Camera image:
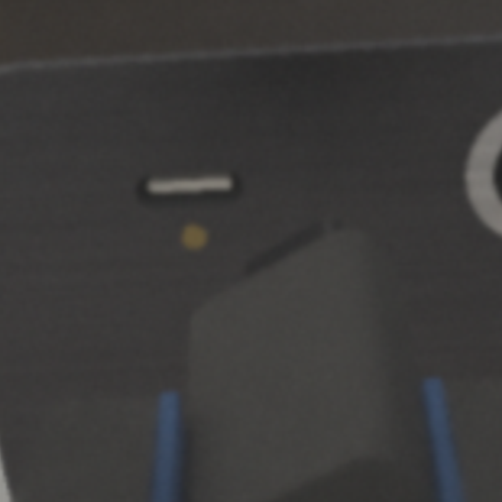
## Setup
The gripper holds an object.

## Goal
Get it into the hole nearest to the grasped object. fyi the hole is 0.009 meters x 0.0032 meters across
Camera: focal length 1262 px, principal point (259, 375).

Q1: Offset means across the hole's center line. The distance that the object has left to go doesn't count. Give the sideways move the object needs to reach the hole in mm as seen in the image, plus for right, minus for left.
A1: -8.2 mm

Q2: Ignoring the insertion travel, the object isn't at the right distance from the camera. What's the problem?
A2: It's too close to the camera.

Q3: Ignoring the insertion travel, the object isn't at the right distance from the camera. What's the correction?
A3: Move it farther from the camera.

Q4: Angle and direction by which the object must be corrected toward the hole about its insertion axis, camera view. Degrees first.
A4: 30° clockwise

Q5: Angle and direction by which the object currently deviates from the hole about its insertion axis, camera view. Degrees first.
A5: 30° counterclockwise

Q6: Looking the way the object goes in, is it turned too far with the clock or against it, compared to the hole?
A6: Against it
